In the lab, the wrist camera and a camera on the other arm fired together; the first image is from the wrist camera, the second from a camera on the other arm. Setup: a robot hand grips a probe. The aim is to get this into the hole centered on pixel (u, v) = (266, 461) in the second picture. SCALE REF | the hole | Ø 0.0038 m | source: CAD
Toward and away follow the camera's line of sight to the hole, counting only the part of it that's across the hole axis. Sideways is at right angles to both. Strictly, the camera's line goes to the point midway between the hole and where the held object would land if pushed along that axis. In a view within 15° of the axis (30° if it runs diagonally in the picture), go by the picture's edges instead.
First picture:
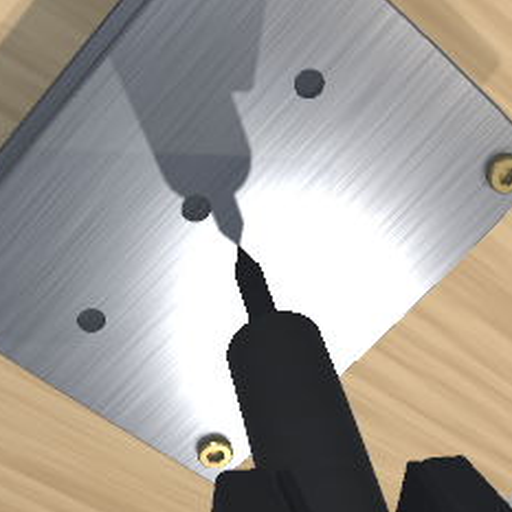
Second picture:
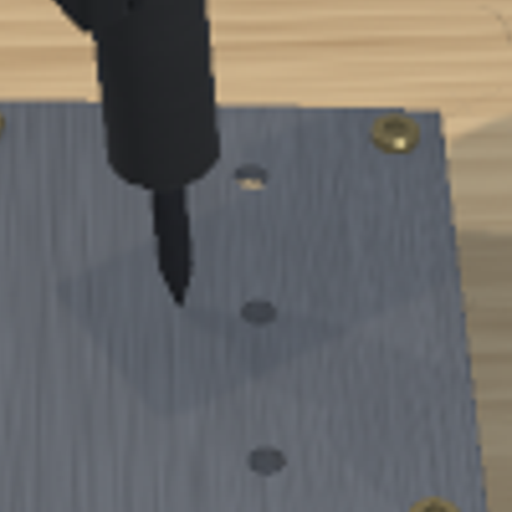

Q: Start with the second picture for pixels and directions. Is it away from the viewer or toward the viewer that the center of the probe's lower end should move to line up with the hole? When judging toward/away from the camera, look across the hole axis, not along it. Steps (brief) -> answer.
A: The second picture: tip at [180, 305], hole at [266, 461]
The first picture: tip at [239, 247], hole at [309, 83]
Let g be the gap along the axis, d the offset away from the second picture's camera, and s the offset to the right in the second picture
s ≈ -9.6 mm
In the second picture it looks 15.1 mm out along the axis: 0.7 g + 0.72 d + 0.02 s = 15.1
In the first picture it looks -19.3 mm across the axis (right is positive): -0.99 d - 0.16 s = -19.3
Solving: g = 0.2 mm, d = 21.0 mm
Answer: toward
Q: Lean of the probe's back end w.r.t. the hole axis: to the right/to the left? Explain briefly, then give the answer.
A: Tip at [180, 305]
30 mm back along its center line: [155, 69]
If it were straight, that would be at [191, 78]
The difference has a component of 36.9 px to the left
At about 10.5 px/mm, that's 36.9 / 10.5 = 3.5 mm
Its back end leans asin(3.5 / 30) = 7° that way, so its tip points to the right
Answer: left
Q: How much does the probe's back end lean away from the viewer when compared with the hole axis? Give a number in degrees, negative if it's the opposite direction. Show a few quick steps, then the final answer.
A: Tip at [180, 305]
30 mm back along its center line: [155, 69]
If it were straight, that would be at [191, 78]
The difference has a component of 7.7 px away from the viewer
At about 6.66 px/mm, that's 7.7 / 6.66 = 1.2 mm
Its back end leans asin(1.2 / 30) = 2° that way, so its tip points toward the viewer
Answer: 2
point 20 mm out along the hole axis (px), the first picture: [354, 148]
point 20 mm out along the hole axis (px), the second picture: [278, 312]
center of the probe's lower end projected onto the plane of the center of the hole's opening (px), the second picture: [179, 307]
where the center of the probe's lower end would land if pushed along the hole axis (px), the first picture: [239, 246]
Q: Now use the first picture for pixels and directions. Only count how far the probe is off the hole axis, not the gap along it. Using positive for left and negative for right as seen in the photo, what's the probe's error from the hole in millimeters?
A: +16.6 mm
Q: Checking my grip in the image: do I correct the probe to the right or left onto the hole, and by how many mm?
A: Right, 16.6 mm
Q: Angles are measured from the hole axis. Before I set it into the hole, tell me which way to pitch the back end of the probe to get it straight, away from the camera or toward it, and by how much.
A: Toward the camera by 7°
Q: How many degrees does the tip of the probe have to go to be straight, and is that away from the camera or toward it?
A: 7°, away from the camera
